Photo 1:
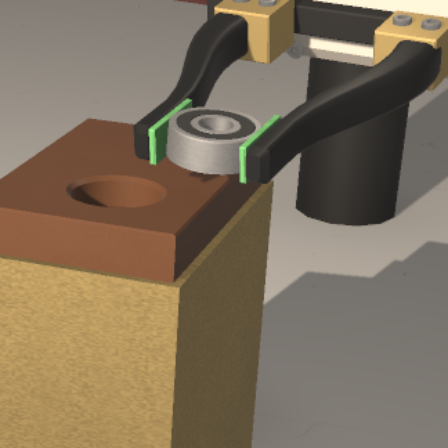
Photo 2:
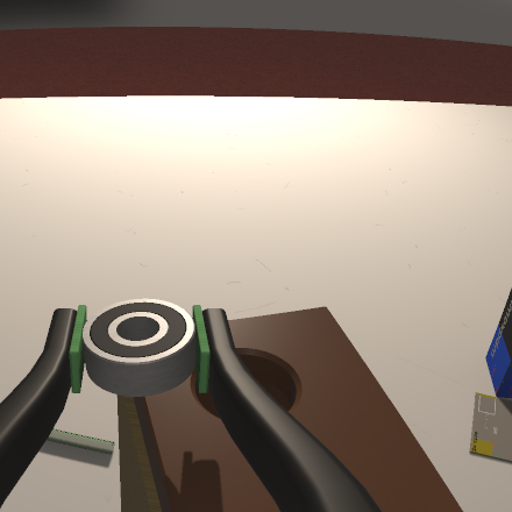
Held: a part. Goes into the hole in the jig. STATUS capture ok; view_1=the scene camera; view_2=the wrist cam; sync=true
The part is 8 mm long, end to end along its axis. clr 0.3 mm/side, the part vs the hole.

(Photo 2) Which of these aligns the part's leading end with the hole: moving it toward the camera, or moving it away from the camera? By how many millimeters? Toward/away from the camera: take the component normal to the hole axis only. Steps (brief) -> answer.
Photo 2: lower end at (141,360), hole at (246,384)
Photo 1: lower end at (212,155), hole at (116,190)
Let g be the gap along the axis, d the offset away from photo 2's camera, and s the offset to the right in photo 2
s ≈ -22.7 mm
In photo 2 it looks 1.7 mm out along the axis: 0.73 g + 0.68 d + 0.08 s = 1.7
In photo 1 it looks 9.2 mm out along the axis: 0.95 g - 0.26 d + 0.19 s = 9.2
Solving: g = 12.1 mm, d = -7.8 mm
Answer: Away, 7.8 mm

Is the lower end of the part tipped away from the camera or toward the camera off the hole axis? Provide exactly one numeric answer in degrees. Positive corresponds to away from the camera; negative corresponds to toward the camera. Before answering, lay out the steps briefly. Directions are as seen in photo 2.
If it were straight, the part would be seen about 48° from end-on
It's seen about 52° from end-on
Its rear end leans 52 - 48 = 4° away from the camera, so its lower end points toward the camera
Answer: -4

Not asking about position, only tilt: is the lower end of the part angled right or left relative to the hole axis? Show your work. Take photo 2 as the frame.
Lower end at (141,360)
10 mm back along its center line: (137,320)
If it were straight, that would be at (141,322)
The difference has a component of 4.3 px left
At about 5.16 px/mm, that's 4.3 / 5.16 = 0.8 mm
Its rear end leans asin(0.8 / 10) = 5° that way, so its lower end points right
Answer: Right

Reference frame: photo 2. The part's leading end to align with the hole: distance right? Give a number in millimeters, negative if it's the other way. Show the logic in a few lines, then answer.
Lower end at (141,360), hole at (246,384)
Gap along the axis ≈ 12.2 mm
Pushed straight in, it lands at (140,402)
Its miss has a component of 104.0 px left
Scale that way ≈ 4.59 px/mm
Offset = 104.0 / 4.59 = 22.7 mm
Answer: 22.7
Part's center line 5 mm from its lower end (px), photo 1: (214,136)
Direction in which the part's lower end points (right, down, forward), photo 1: [-0.06, 0.84, 0.54]
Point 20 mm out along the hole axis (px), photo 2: (256,313)
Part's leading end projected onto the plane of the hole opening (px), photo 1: (209,203)

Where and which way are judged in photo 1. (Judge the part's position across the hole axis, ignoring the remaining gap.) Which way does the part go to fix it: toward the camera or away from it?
Away from the camera, 6.5 mm.

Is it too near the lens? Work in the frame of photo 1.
Yes
